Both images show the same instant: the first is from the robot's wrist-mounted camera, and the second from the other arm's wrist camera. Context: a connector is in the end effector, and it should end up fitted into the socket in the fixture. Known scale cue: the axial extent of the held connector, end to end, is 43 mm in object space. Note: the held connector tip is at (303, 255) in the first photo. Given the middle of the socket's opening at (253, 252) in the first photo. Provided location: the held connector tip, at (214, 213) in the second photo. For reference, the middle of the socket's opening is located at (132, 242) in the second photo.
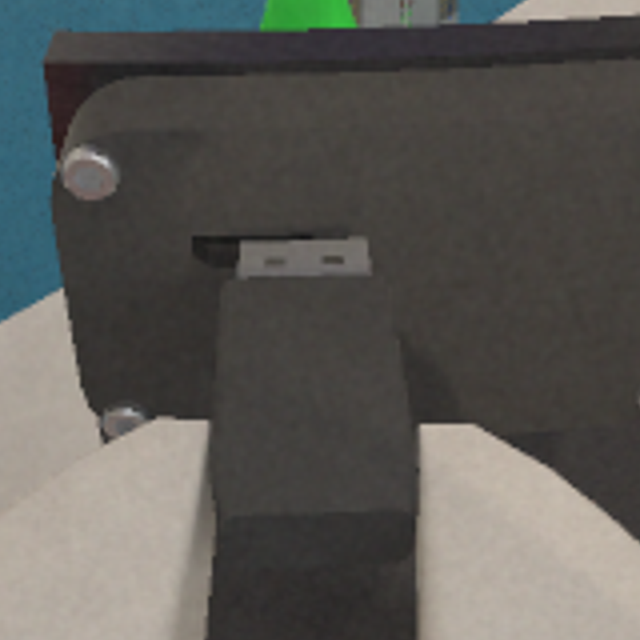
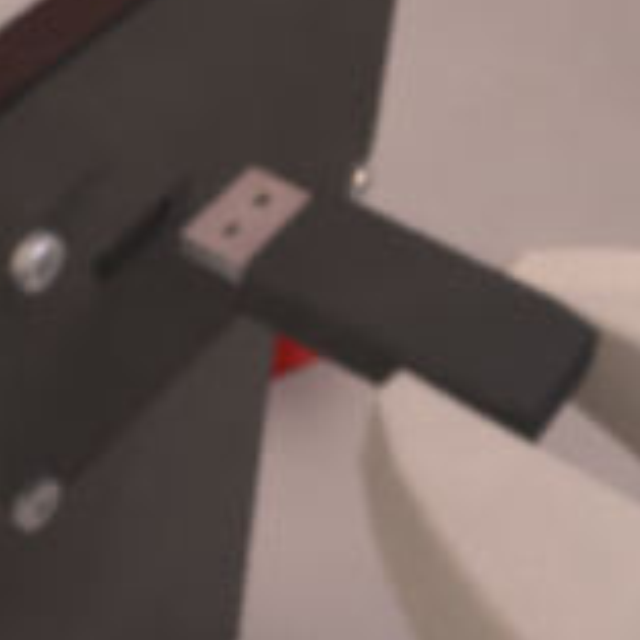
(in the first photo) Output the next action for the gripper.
Shift the connector 5.7 mm to the left and 4.8 mm away from the viewer. Then slide it straight in.
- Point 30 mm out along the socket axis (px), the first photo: (248, 428)
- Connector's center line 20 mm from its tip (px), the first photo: (309, 369)
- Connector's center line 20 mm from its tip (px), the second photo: (367, 291)
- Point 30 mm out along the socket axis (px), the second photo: (356, 371)
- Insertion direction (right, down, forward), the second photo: [-0.78, -0.39, 0.49]
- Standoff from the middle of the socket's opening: 6.9 mm
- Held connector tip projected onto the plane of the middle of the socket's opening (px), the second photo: (165, 186)
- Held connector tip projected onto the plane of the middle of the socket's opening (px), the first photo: (302, 220)
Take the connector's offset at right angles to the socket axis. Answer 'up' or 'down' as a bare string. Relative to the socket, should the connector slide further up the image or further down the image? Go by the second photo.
down
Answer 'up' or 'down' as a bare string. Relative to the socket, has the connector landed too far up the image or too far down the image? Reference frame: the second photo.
up
